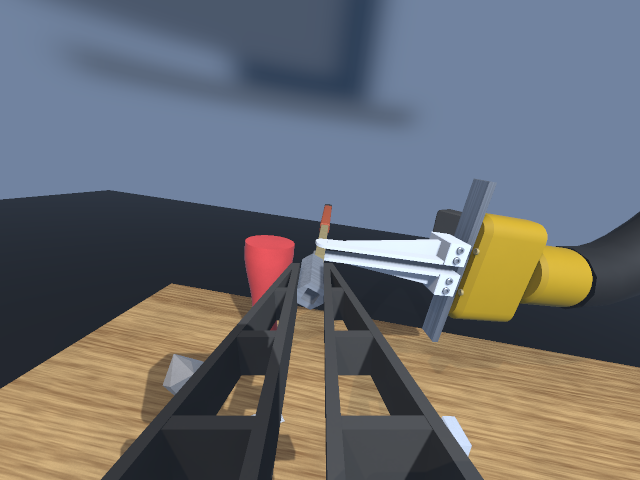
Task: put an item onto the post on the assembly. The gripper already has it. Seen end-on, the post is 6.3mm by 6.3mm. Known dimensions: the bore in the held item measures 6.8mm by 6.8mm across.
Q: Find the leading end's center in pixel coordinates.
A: (312, 264)
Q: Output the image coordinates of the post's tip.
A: (319, 259)
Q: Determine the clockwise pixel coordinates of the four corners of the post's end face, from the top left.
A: (314, 254), (324, 256), (323, 265), (313, 263)
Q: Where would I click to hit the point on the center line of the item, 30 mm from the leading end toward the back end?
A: (310, 288)
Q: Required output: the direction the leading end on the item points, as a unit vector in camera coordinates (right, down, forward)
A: [0.00, -0.31, 0.95]
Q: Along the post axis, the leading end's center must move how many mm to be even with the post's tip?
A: 11.5 mm
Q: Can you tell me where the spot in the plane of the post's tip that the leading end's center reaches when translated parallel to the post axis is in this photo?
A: (314, 257)
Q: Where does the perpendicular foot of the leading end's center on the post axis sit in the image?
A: (317, 267)
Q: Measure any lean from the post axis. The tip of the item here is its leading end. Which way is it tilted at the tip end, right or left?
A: left
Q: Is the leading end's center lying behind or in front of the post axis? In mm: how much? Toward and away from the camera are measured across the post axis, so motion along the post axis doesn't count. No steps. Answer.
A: in front, 1.0 mm
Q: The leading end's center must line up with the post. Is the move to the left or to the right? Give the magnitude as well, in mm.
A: right, 3.3 mm
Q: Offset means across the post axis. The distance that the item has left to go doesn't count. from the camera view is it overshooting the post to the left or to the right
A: to the left
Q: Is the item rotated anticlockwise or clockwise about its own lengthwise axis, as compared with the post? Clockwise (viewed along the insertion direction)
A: clockwise
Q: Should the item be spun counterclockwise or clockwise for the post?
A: Counterclockwise
